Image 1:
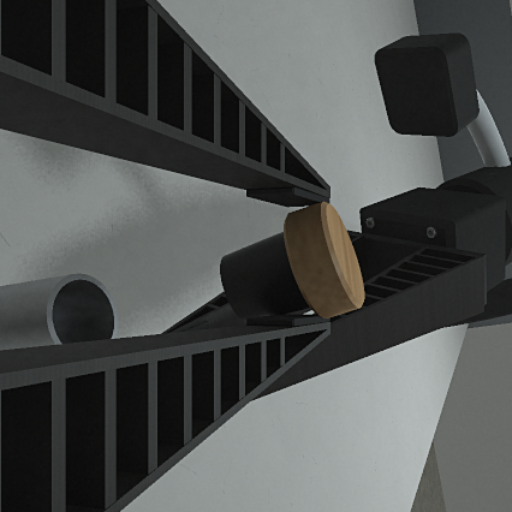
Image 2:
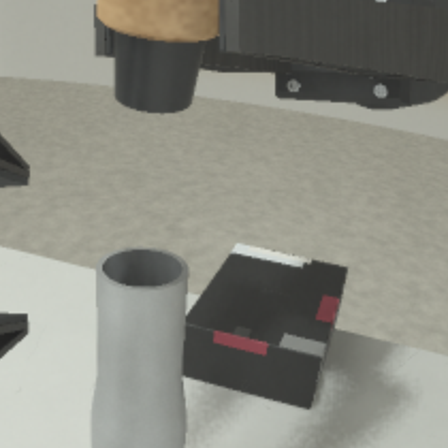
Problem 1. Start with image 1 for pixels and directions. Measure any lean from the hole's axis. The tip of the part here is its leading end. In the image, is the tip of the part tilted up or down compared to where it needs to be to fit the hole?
down
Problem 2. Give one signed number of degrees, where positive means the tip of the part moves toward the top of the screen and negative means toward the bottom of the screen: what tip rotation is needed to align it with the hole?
9
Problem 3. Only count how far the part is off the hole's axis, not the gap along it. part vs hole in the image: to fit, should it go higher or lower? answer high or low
low
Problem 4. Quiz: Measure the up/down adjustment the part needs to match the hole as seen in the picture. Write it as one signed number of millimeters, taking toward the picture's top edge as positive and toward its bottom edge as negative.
-1.5 mm
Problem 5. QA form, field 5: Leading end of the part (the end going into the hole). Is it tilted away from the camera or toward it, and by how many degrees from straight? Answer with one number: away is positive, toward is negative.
-7°
